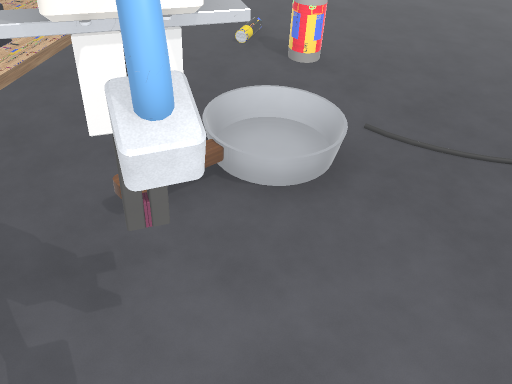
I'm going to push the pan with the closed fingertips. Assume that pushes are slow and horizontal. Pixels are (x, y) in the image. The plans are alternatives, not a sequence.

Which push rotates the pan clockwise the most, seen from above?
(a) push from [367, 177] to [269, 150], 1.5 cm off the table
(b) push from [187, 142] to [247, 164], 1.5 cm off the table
(a)
